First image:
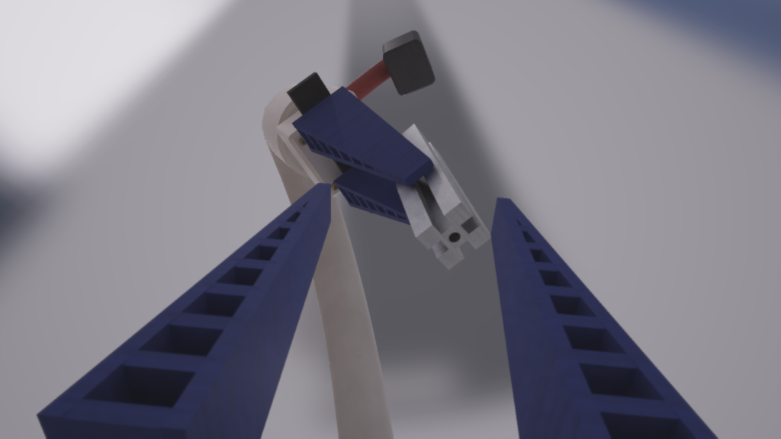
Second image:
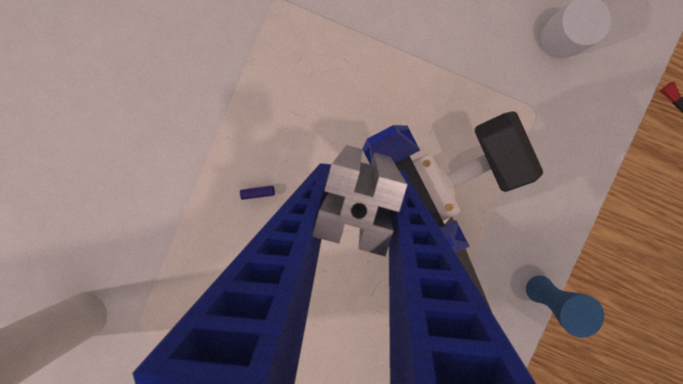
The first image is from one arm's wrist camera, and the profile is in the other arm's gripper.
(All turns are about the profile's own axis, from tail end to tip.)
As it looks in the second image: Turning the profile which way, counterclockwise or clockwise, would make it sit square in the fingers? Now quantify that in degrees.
Counterclockwise, 10.8°

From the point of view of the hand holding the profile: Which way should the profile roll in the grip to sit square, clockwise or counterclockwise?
Counterclockwise
